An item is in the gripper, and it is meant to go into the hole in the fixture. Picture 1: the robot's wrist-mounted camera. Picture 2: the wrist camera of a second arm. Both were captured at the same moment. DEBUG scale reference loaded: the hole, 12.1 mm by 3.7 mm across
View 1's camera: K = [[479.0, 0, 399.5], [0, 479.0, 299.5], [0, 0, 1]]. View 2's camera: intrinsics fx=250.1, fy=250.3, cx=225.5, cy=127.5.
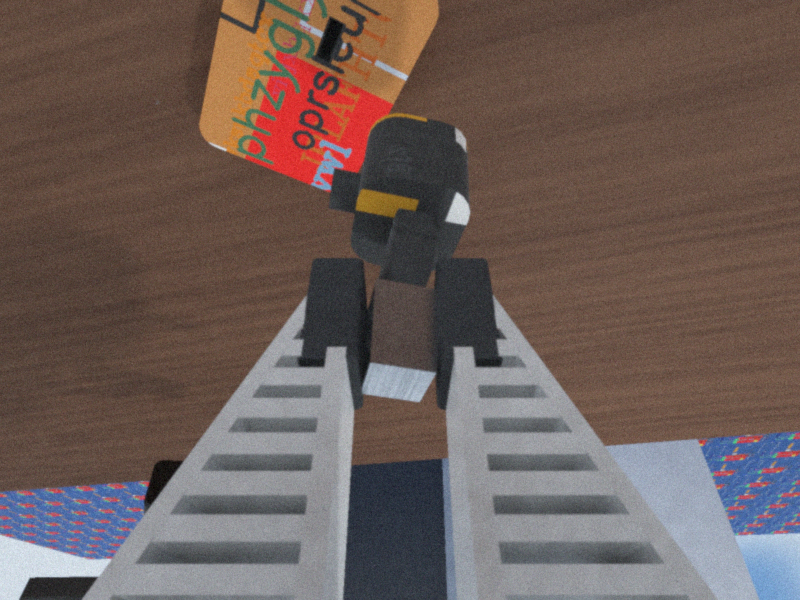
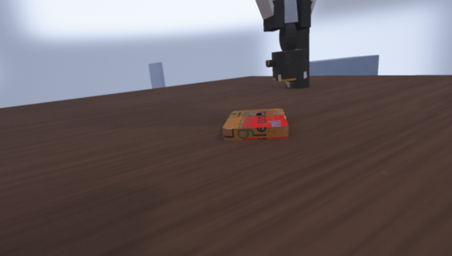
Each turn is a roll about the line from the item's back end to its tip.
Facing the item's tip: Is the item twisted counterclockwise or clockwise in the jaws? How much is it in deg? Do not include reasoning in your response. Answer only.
Counterclockwise, 12°
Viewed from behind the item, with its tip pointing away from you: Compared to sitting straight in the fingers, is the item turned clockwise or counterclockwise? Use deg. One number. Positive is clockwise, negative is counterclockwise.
12
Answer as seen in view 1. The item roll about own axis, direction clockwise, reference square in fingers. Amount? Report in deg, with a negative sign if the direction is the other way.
12
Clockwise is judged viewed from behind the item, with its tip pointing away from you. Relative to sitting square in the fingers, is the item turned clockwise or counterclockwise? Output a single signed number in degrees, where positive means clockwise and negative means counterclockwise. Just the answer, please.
12
